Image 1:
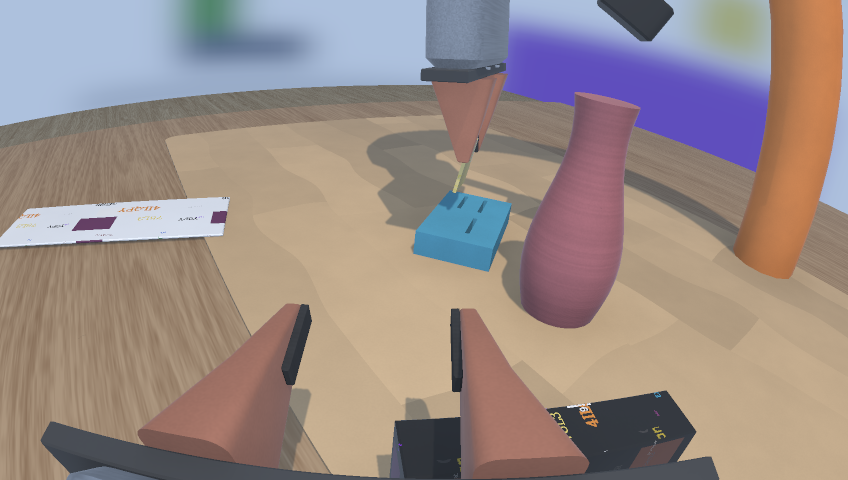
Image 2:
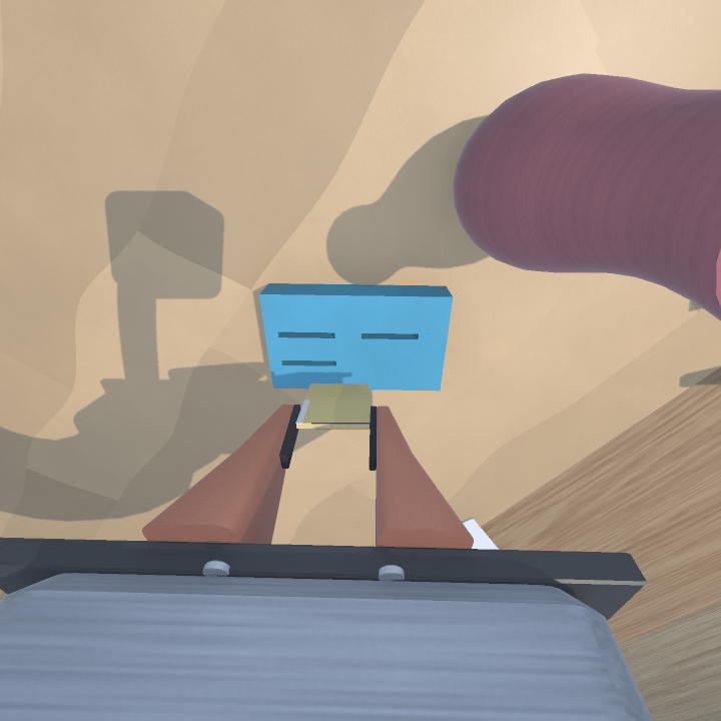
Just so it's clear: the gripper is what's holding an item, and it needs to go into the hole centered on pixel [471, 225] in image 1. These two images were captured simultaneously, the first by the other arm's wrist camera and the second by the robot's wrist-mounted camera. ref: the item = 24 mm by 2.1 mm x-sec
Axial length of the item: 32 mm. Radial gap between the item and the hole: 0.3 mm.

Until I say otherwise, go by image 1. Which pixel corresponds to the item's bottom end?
[458, 187]
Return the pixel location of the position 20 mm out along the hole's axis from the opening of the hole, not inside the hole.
[476, 195]
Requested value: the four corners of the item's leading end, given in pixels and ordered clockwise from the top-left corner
[461, 180], [464, 182], [455, 193], [452, 192]
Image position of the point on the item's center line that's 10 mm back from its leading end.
[463, 173]
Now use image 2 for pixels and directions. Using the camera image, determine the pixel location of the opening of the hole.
[389, 336]
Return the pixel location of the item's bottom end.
[339, 385]
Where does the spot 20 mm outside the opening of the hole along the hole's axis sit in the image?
[392, 359]
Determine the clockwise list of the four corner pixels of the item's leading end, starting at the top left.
[310, 383], [368, 383], [368, 388], [310, 388]
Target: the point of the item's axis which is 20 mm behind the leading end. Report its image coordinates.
[335, 408]
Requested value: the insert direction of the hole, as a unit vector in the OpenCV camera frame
[0.01, -0.48, 0.87]
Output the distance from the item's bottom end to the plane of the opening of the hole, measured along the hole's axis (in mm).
15.5 mm
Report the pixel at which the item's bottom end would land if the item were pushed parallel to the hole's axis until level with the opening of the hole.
[342, 366]
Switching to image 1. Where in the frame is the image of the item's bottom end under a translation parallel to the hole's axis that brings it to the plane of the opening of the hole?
[455, 208]
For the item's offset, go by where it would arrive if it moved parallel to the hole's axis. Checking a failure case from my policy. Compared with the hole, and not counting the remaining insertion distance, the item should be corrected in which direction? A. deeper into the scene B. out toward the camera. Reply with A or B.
B
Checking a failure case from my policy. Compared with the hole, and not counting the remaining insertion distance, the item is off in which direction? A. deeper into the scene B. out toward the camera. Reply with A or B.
A
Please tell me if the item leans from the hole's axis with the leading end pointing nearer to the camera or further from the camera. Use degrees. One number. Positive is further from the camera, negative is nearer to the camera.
+3
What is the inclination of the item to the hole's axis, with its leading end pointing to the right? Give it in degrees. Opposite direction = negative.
-10
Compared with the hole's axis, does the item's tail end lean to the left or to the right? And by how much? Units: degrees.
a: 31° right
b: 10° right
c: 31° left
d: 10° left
b
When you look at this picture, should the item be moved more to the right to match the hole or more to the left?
right
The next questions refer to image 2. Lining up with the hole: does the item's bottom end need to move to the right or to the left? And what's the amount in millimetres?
right, 20.4 mm
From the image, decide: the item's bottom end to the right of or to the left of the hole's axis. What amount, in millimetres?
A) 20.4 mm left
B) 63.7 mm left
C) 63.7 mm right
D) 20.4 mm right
A
